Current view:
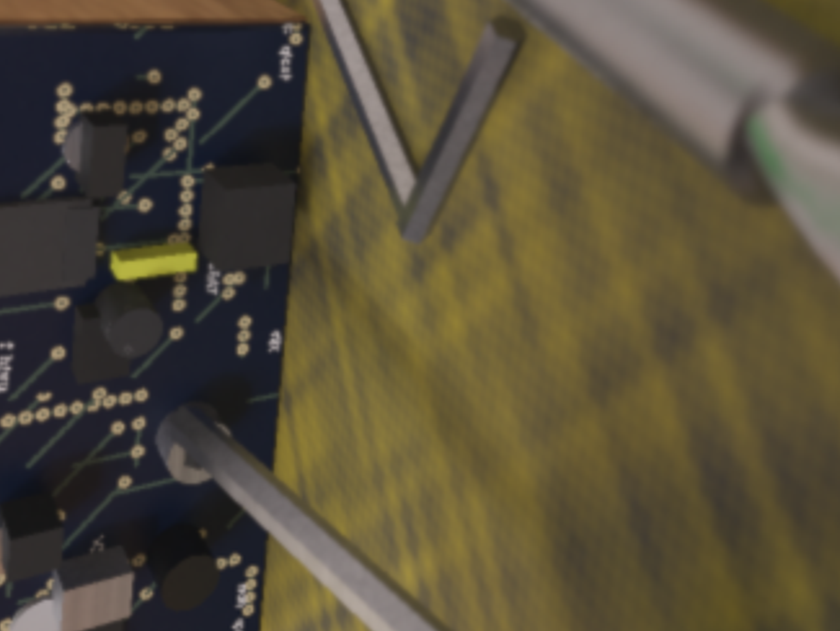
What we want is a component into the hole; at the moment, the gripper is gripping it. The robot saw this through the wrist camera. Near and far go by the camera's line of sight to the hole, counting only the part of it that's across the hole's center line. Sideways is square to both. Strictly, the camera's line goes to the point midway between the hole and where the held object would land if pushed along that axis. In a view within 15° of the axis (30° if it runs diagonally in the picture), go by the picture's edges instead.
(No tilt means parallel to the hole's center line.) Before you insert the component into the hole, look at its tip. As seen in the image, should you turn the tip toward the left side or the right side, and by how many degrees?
The right side, 8 degrees
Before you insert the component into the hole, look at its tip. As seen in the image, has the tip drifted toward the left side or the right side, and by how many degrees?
The left side, 8 degrees
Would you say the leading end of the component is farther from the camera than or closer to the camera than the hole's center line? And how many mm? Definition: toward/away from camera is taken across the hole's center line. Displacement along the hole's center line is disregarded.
Closer, 12.7 mm
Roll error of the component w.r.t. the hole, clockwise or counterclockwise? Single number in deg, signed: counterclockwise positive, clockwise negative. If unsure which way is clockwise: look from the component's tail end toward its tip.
+8
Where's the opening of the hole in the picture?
(200, 453)
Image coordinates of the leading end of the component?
(182, 421)
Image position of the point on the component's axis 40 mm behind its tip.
(374, 596)
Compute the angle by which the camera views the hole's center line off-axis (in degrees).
34 degrees
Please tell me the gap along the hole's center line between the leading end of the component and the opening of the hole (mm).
11.6 mm
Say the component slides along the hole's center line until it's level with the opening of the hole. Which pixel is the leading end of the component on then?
(156, 376)
